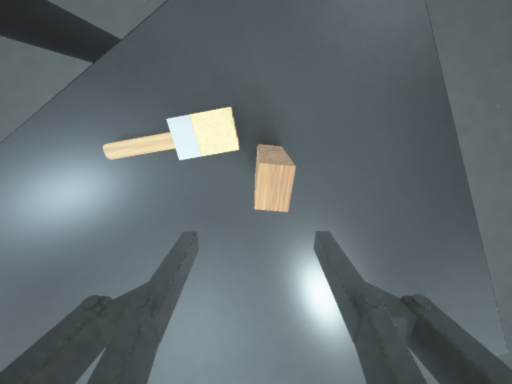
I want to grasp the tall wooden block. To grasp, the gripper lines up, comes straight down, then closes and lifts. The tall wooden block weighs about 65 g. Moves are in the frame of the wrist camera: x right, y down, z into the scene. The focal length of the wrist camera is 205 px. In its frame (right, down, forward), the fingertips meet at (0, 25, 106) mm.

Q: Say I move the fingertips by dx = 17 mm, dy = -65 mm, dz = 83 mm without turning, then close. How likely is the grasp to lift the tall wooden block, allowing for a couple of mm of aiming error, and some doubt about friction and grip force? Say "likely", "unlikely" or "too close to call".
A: unlikely

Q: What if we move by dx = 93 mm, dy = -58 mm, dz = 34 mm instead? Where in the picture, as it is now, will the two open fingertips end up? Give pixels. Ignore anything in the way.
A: (348, 143) and (436, 142)

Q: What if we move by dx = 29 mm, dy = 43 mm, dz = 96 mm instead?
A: (254, 261) and (315, 261)
